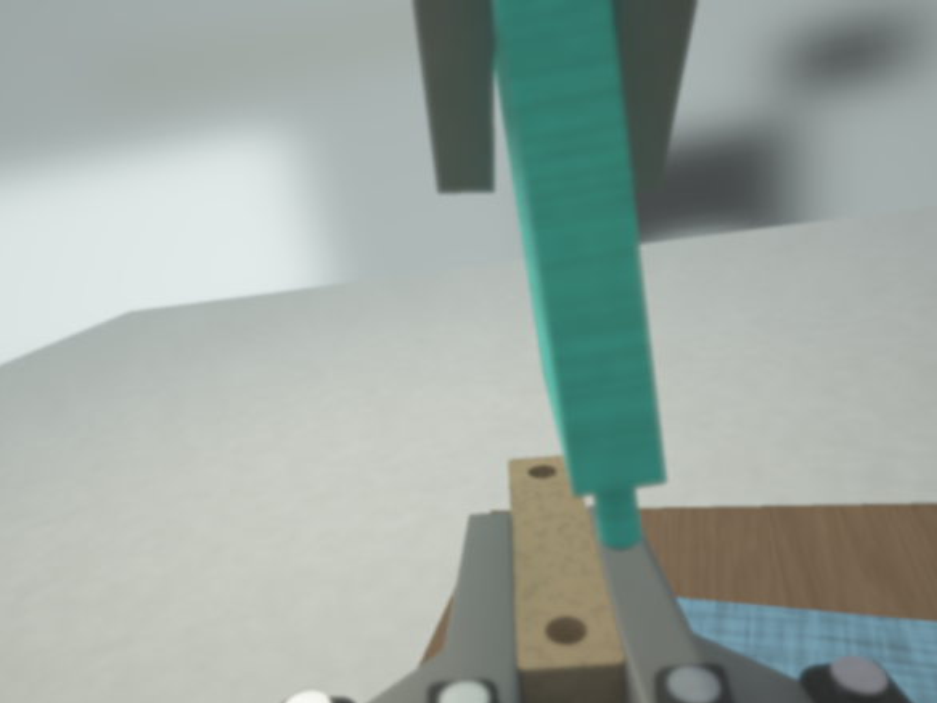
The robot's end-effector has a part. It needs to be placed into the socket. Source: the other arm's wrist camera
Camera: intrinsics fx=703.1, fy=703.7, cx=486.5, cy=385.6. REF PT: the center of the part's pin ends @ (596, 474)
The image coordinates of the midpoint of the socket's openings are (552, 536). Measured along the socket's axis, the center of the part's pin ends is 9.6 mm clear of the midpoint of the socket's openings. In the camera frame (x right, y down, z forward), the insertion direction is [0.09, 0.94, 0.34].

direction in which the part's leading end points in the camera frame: [0.17, 0.96, 0.24]
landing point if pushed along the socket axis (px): (599, 537)
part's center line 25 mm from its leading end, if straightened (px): (589, 286)

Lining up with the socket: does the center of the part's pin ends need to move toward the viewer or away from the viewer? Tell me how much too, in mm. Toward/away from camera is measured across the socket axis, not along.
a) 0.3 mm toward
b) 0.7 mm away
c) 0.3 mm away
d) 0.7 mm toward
b

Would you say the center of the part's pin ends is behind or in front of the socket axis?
in front

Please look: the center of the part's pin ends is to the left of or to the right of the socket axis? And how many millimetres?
right, 6.4 mm

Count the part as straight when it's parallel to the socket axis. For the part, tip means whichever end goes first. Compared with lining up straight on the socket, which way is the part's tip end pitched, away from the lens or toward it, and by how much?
Toward the lens, 5°

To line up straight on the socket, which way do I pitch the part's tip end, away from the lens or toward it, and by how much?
Away from the lens, 5°

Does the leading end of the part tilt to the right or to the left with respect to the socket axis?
right

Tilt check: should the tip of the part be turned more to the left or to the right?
left

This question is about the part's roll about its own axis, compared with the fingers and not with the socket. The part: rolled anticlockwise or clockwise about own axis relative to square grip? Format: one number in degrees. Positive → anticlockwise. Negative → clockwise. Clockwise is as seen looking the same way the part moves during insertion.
-1
